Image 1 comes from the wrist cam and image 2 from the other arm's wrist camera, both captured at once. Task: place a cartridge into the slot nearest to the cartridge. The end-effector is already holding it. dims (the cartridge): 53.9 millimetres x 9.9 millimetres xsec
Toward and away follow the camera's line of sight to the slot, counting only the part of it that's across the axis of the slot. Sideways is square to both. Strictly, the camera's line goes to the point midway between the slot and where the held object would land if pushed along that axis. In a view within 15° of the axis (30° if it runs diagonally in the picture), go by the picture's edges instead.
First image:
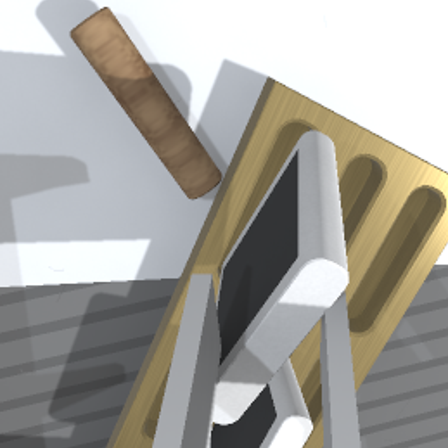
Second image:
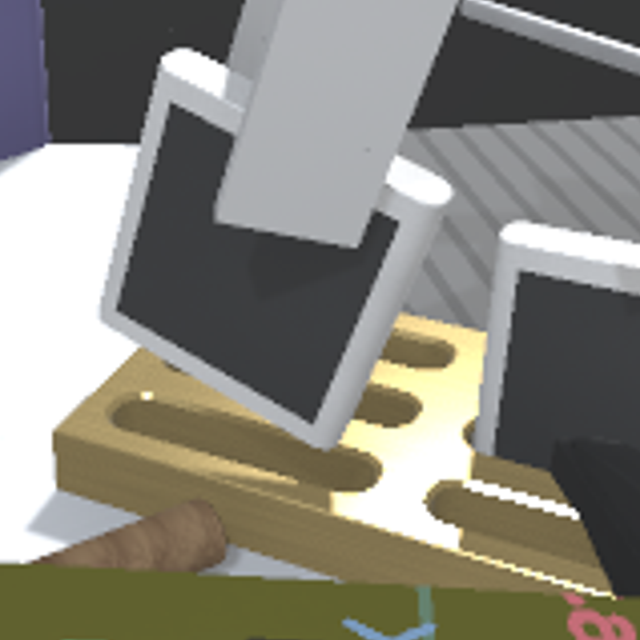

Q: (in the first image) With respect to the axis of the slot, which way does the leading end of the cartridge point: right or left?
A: right
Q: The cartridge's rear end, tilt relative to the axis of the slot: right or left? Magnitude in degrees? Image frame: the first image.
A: 16° left
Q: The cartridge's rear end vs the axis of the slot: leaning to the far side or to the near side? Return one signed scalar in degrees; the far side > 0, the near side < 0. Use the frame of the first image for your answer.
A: 8
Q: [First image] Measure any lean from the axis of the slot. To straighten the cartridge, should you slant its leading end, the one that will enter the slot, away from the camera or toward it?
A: away
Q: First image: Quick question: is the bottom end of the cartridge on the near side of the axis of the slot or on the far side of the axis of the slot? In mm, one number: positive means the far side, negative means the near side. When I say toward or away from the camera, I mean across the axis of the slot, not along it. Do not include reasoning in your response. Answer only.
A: -4
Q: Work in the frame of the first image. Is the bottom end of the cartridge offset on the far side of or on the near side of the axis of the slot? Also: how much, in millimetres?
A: 4 mm to the near side
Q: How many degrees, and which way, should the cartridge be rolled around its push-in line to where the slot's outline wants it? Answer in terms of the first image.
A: 2° counterclockwise.
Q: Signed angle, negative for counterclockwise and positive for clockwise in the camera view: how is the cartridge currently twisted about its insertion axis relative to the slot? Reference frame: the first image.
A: 2°
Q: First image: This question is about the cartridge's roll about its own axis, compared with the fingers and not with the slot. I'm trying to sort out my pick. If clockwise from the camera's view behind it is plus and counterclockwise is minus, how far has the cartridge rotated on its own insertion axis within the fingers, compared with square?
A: 31°
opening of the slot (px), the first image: [266, 211]
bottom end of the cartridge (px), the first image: [274, 212]
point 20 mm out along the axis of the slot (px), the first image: [276, 231]
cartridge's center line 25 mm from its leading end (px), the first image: [271, 263]
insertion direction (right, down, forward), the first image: [-0.19, -0.47, 0.86]
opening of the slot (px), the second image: [239, 439]
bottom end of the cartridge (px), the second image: [218, 372]
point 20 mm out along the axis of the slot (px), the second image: [241, 354]
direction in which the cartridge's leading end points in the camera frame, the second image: [-0.24, 0.73, 0.64]
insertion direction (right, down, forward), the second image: [0.00, 0.86, 0.50]
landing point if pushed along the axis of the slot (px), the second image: [217, 439]
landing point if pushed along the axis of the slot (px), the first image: [266, 197]
